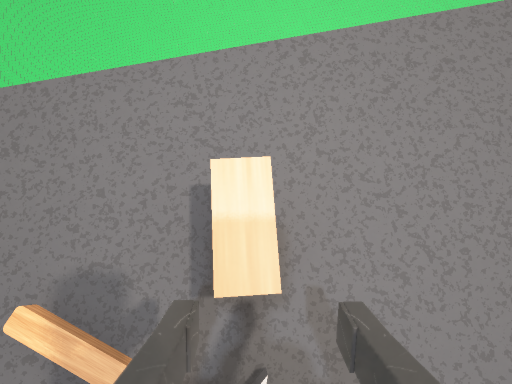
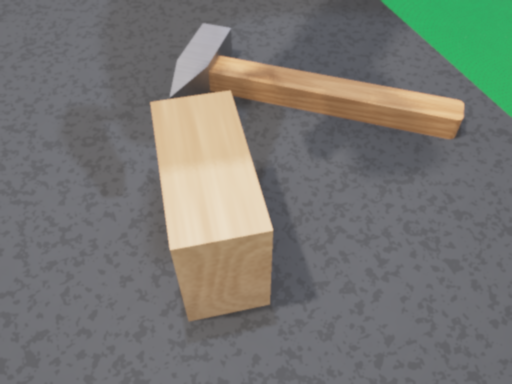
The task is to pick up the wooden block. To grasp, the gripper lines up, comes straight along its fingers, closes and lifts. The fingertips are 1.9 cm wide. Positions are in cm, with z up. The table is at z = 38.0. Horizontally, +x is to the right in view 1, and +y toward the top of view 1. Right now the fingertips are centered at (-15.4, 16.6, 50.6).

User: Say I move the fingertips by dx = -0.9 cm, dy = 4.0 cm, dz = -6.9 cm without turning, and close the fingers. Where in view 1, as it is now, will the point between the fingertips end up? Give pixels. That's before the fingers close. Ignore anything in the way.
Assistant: (247, 247)

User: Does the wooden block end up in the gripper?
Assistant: Yes.

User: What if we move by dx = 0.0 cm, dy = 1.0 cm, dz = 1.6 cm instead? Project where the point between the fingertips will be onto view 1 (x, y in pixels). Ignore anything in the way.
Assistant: (270, 299)

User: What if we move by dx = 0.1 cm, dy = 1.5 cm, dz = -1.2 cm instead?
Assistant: (269, 285)

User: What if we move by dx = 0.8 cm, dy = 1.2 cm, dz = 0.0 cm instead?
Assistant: (285, 293)

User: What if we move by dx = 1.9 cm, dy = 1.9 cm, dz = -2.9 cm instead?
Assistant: (300, 277)
